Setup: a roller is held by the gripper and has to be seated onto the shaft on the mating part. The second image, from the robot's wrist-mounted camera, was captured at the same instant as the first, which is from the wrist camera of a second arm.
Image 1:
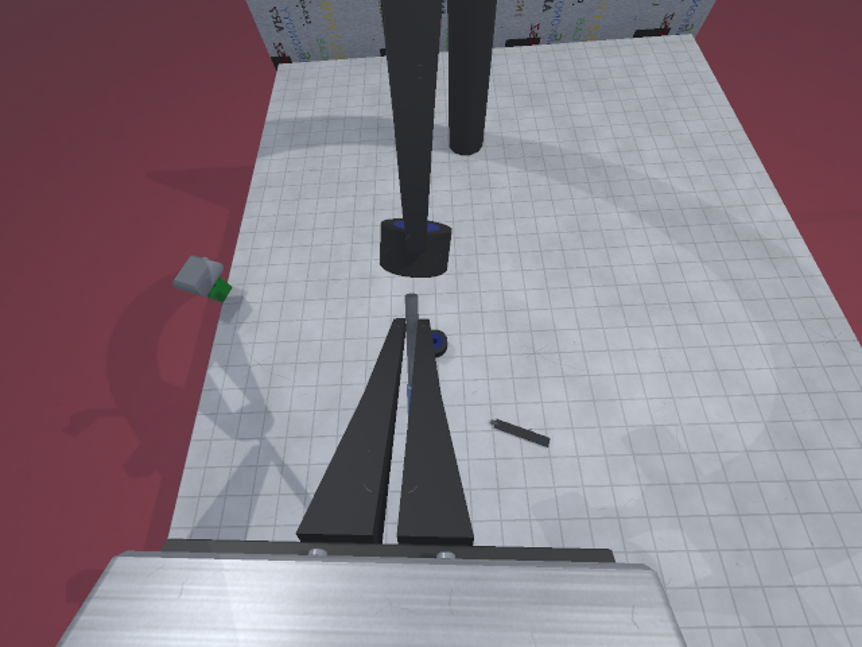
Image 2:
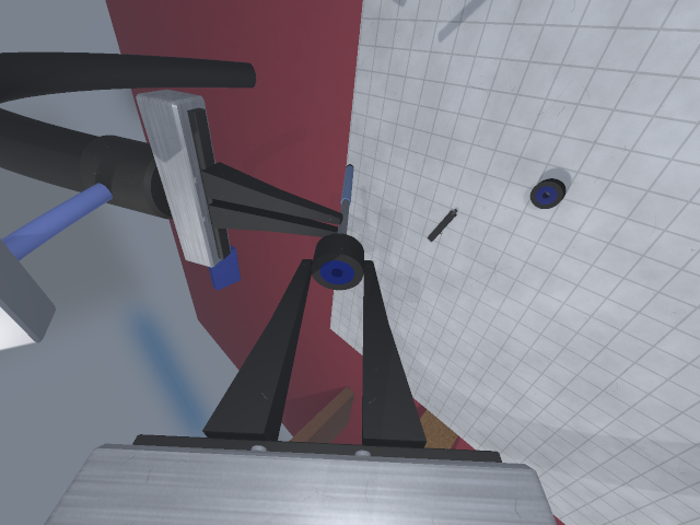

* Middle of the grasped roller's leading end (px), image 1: (413, 266)
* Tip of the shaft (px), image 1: (411, 295)
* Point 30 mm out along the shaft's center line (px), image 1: (409, 237)
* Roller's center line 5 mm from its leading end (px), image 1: (414, 257)
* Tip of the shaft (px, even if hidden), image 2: (341, 237)
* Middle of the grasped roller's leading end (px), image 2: (339, 251)
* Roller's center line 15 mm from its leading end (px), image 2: (337, 267)
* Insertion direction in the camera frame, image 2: [0.04, -0.62, 0.78]
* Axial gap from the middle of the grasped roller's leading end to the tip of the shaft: 15.5 mm
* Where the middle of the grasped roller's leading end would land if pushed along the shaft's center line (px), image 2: (341, 239)
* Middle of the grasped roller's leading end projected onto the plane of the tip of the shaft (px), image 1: (414, 295)
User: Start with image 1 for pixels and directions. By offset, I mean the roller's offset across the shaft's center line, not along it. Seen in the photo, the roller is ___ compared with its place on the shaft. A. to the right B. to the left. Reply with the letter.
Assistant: A
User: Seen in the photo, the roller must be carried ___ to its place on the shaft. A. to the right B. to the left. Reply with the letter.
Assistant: B
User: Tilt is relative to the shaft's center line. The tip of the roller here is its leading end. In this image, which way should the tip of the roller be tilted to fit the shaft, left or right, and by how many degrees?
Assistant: Right, 6 degrees
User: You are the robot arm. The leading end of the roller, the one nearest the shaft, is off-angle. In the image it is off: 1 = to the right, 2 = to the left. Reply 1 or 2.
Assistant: 2
